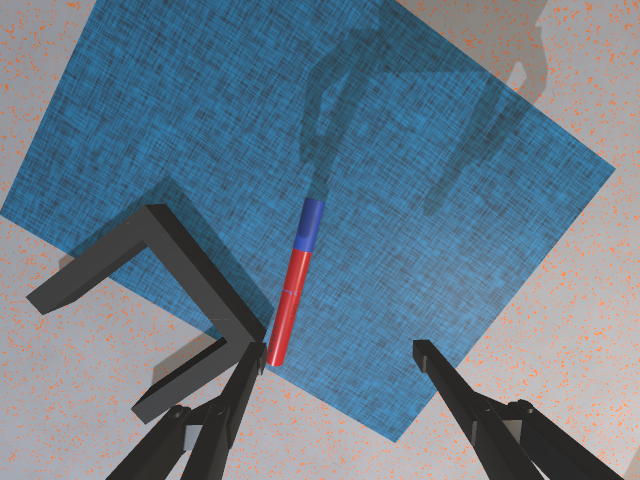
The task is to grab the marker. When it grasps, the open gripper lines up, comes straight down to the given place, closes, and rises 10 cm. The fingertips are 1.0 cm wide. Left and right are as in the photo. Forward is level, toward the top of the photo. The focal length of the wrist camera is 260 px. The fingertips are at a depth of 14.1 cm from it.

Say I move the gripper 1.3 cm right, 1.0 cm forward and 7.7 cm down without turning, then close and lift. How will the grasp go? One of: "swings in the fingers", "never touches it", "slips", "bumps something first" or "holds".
bumps something first

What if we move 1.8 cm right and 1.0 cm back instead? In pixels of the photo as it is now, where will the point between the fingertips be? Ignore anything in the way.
[372, 366]

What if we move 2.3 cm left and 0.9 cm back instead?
[298, 365]

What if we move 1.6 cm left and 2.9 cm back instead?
[310, 396]

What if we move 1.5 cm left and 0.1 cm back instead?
[311, 351]

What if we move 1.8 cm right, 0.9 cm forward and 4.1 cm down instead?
[360, 303]

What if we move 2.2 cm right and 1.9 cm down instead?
[372, 331]

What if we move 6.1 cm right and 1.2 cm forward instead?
[453, 328]
